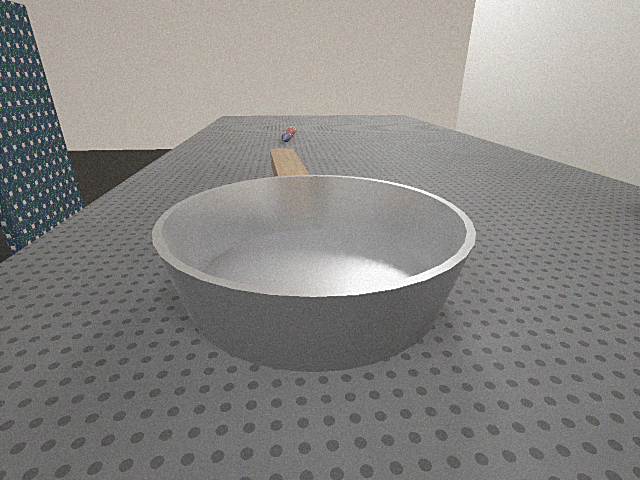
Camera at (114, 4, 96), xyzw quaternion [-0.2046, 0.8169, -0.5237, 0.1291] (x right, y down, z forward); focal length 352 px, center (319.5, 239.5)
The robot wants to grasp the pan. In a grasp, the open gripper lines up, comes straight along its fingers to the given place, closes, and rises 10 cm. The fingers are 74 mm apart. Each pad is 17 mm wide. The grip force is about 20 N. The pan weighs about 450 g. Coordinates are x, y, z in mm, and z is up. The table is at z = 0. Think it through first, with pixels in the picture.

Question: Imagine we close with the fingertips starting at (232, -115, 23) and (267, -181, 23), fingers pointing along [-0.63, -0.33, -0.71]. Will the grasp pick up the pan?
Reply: Open fingertips: (220, 238) and (249, 193)
Their height above the table: 23 mm
Way in: a finger hits the pan at (164, 212).
Answer: No.
